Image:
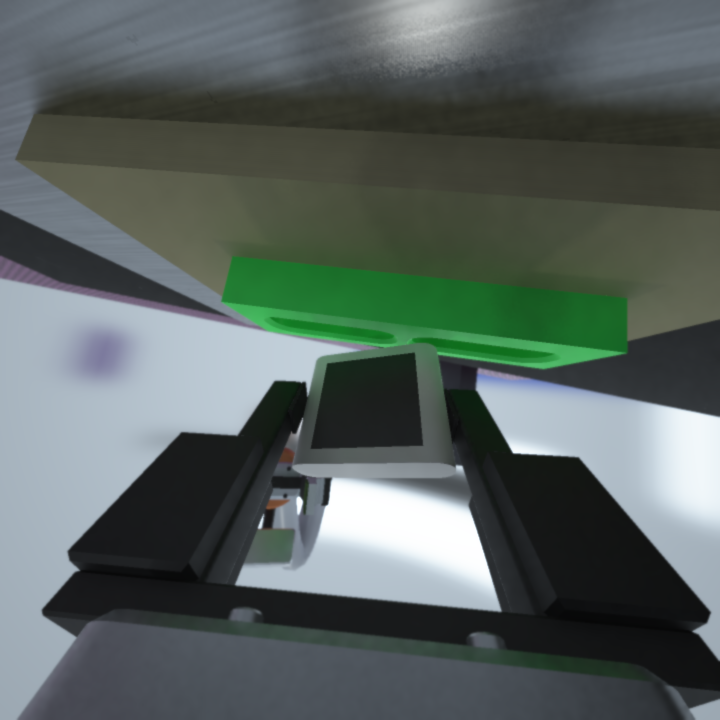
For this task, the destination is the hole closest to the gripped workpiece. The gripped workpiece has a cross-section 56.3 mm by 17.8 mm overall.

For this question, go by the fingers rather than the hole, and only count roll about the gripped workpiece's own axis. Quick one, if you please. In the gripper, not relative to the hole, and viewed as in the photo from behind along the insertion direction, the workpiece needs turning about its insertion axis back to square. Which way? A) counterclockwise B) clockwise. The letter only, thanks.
B

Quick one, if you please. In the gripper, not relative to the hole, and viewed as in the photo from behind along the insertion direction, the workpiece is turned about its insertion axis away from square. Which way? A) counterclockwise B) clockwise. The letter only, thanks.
A

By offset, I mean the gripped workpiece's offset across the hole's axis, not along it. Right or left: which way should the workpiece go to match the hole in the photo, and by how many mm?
Left, 22.3 mm

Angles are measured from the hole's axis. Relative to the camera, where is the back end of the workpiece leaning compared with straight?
Toward the camera

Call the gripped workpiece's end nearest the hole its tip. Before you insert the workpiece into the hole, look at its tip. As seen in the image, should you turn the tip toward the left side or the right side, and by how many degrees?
The right side, 2 degrees

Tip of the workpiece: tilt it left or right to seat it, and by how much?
Right by 2°

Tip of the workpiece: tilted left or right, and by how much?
Left by 2°

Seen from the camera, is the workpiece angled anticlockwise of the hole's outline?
Yes

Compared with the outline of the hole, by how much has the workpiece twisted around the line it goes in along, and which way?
Anticlockwise, 15°.

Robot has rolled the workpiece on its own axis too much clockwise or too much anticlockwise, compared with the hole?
anticlockwise
